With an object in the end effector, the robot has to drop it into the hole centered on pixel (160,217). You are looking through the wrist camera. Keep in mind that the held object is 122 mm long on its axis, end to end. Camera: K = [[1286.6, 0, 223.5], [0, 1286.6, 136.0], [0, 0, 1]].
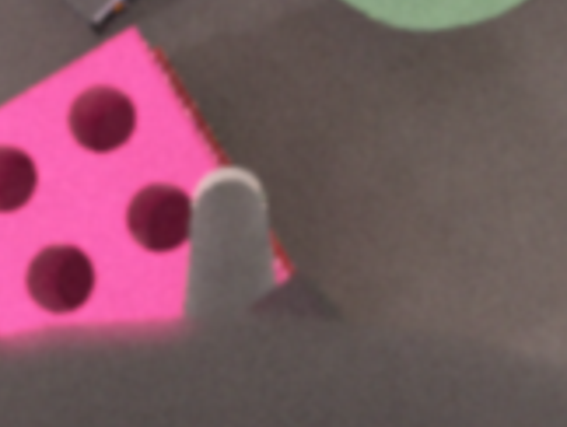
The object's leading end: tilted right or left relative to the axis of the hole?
Left
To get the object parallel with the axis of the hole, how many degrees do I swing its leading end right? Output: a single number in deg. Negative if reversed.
5
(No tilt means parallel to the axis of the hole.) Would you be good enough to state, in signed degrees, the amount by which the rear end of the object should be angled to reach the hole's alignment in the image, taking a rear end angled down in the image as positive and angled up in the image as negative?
-17°
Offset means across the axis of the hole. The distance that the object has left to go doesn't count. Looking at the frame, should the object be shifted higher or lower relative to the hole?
Lower
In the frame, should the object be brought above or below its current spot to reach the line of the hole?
Below
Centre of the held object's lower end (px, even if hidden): (229, 201)
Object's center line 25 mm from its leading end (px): (229, 232)
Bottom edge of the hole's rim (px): (160, 253)
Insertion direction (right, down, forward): [0.09, 0.14, 0.99]
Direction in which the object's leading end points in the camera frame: [0.00, -0.15, 0.99]
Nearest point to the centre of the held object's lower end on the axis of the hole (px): (154, 213)
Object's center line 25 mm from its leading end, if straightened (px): (216, 187)
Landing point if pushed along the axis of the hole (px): (232, 205)
